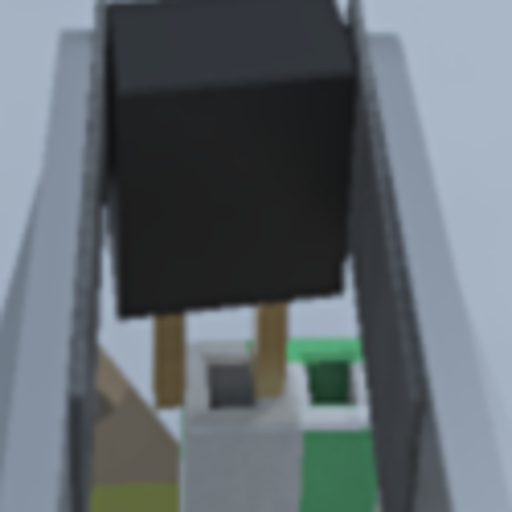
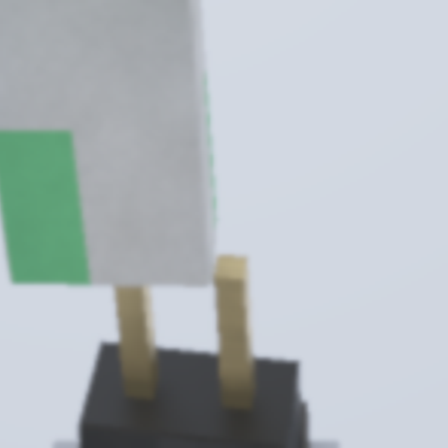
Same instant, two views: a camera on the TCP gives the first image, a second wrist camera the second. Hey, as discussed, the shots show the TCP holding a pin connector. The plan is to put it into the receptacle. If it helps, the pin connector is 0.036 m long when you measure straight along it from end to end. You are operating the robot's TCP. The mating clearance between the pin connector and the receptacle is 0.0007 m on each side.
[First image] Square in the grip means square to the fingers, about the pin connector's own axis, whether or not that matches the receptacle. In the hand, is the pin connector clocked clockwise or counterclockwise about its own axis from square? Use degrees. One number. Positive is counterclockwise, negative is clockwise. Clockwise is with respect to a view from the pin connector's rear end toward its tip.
7
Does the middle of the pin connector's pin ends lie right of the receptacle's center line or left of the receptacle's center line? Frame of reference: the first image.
left
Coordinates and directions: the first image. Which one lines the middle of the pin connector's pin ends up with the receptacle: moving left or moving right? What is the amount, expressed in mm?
right, 5.0 mm
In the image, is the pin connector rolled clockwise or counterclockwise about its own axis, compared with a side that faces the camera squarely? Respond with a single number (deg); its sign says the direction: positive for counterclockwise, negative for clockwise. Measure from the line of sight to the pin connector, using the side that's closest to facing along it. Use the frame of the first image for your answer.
11
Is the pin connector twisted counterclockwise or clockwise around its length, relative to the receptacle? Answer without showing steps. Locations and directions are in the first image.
counterclockwise
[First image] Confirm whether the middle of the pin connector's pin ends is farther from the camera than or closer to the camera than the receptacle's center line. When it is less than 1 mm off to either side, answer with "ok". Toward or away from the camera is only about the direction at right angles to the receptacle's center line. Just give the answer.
closer
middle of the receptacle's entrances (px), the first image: (280, 380)
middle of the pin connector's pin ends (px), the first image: (217, 388)
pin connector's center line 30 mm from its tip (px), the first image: (226, 98)
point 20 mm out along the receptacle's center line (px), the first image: (288, 193)
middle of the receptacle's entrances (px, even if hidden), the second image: (115, 252)
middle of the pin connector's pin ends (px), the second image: (179, 261)
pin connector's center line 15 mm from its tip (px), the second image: (190, 398)
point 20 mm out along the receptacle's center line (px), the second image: (135, 429)
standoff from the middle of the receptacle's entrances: 0.2 mm
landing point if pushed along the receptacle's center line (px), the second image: (179, 259)
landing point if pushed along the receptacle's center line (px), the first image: (217, 390)
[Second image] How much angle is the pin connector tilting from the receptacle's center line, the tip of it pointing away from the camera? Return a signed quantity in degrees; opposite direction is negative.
0
